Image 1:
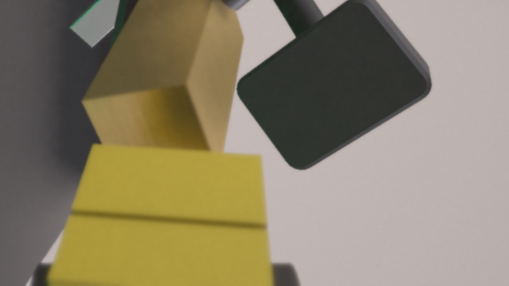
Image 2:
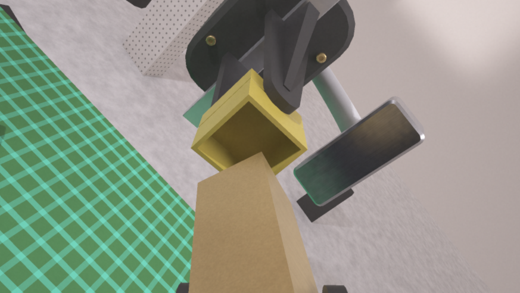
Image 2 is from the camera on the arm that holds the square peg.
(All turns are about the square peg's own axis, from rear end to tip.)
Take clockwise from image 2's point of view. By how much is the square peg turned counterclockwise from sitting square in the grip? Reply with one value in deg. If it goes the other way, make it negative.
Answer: 27
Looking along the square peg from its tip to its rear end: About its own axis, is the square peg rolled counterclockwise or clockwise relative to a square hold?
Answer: Clockwise
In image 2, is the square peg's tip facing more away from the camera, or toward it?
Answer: Away
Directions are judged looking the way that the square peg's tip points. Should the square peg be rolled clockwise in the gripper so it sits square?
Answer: Yes
